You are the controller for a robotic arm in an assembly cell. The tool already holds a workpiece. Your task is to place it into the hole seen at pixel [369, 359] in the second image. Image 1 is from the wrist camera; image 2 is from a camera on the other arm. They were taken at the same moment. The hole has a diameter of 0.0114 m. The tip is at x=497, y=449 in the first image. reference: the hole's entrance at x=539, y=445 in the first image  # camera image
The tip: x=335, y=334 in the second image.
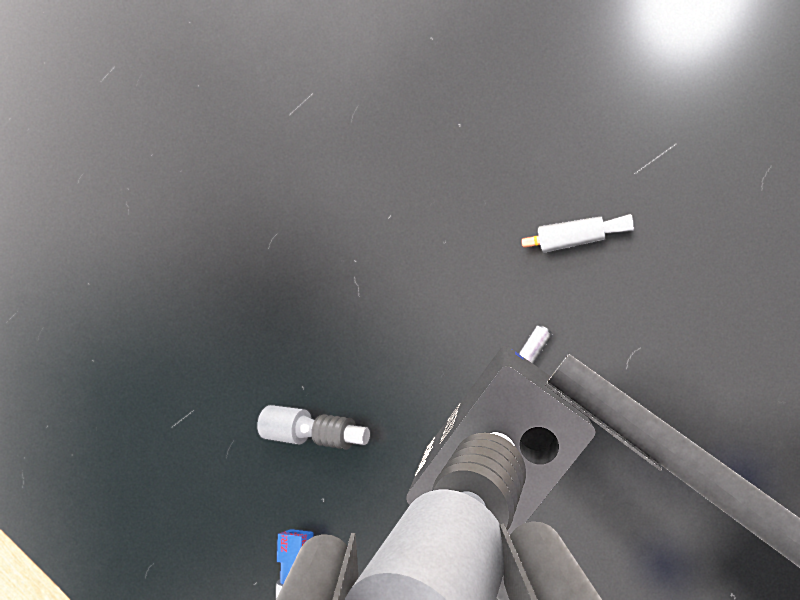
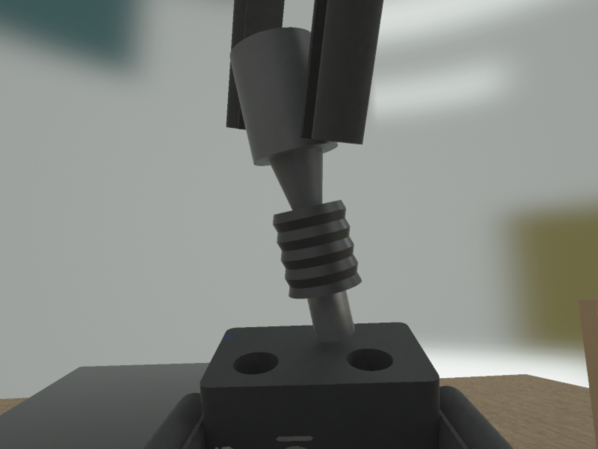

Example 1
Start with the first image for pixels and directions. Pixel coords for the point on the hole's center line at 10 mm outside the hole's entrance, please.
x=541, y=457

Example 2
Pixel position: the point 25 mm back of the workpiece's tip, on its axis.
x=479, y=488

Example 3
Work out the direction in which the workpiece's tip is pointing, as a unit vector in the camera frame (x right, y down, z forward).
[0.37, -0.13, 0.92]

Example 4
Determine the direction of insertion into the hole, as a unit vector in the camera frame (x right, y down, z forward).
[0.19, -0.05, 0.98]

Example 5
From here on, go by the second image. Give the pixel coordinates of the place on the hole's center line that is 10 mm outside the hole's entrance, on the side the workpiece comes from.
x=368, y=320

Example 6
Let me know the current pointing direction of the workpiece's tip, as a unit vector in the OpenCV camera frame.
[0.22, 0.98, 0.03]

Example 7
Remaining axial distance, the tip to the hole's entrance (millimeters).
2.6 mm

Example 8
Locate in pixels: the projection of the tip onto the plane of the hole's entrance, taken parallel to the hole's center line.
x=335, y=343

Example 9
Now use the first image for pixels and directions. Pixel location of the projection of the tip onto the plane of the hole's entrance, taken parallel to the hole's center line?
x=497, y=446

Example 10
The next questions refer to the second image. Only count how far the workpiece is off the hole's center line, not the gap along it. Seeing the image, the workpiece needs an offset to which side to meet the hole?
The right

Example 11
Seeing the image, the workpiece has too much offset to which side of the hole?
The left

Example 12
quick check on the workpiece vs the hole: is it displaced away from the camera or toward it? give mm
away from the camera, 8.6 mm

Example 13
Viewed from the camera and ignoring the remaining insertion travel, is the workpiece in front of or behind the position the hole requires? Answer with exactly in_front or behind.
behind

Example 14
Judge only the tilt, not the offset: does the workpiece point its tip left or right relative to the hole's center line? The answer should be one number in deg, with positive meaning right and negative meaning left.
10.5

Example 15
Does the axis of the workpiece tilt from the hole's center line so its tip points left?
no

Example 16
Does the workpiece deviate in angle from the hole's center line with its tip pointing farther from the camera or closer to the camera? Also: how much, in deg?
5.0° closer

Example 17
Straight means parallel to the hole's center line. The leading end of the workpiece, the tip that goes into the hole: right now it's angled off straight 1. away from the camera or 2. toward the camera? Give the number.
2
